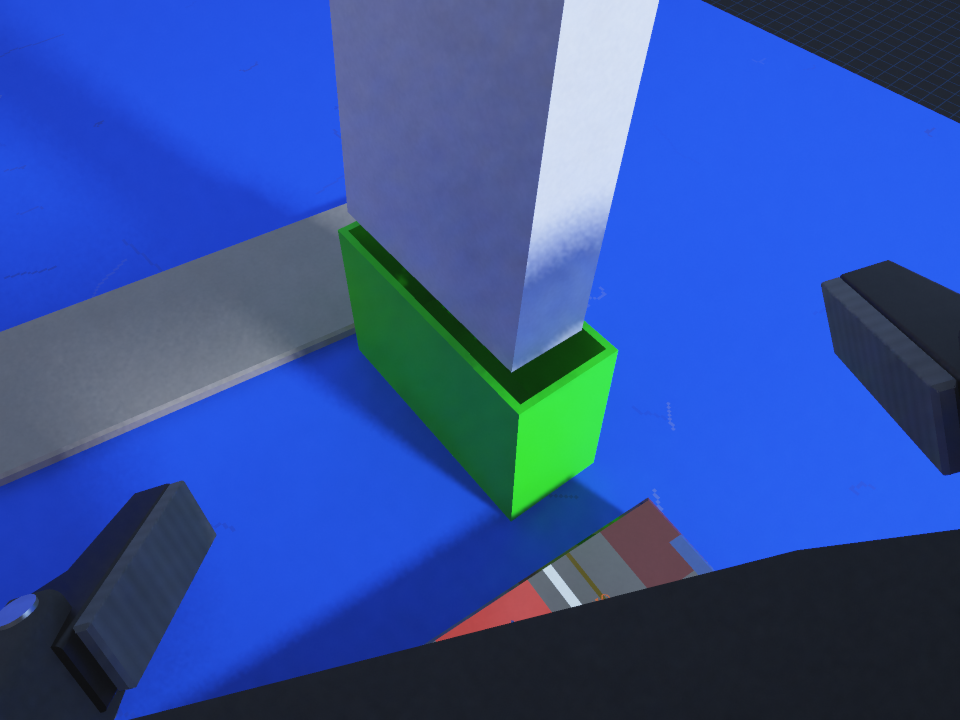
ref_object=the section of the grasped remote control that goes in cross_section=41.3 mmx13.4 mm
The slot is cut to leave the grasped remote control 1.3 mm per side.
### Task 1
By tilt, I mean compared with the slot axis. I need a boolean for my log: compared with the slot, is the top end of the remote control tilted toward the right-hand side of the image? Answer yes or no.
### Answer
yes

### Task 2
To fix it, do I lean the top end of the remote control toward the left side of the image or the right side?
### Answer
Left side

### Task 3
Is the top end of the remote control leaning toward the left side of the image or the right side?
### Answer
Right side

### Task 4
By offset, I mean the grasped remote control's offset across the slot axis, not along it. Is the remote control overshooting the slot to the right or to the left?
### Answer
left

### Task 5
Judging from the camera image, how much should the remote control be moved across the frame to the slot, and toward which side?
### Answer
1.7 mm toward the right

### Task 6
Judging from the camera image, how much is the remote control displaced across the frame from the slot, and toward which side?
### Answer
1.7 mm toward the left

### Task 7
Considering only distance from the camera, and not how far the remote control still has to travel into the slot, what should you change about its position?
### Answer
Move it closer to the camera
